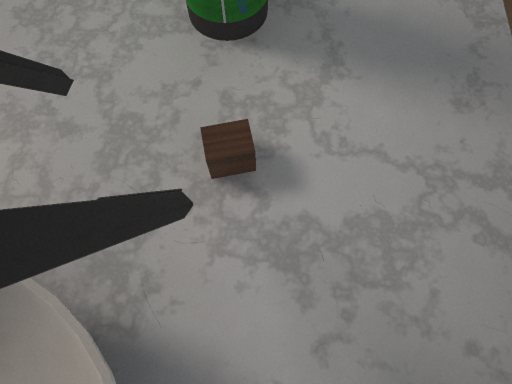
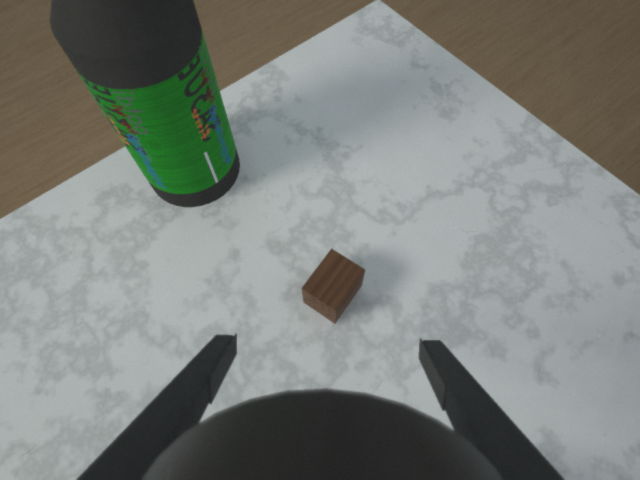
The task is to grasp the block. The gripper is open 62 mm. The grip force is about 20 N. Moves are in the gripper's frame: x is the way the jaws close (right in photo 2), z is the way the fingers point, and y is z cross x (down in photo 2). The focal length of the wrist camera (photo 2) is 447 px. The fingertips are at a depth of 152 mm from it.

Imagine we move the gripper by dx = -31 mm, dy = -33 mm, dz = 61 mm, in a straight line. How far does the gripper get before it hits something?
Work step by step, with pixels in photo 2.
Path of the gripper's tip: (327, 346) to (263, 226)
Height above the table: 75 mm to 43 mm
Nothing is in the way.
Answer: All the way

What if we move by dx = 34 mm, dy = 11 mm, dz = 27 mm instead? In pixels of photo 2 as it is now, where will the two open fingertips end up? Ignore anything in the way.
(335, 345) and (489, 349)

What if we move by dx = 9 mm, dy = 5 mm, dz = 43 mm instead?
(277, 317) and (418, 320)

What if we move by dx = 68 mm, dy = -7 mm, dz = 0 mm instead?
(439, 329) and (625, 334)

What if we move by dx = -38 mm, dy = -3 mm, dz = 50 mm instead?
(176, 291) and (312, 294)

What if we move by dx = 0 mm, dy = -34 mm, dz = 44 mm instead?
(257, 228) and (403, 231)

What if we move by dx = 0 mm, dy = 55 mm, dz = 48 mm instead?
(260, 414) and (392, 418)
